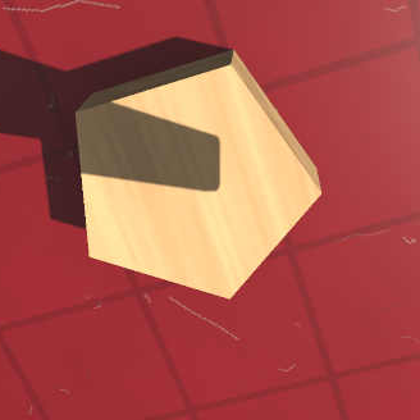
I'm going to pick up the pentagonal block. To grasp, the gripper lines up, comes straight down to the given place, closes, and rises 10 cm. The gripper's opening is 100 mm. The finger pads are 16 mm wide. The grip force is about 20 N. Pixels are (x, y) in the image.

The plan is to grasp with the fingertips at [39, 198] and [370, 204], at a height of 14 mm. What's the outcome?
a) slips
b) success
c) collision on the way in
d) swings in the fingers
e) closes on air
b
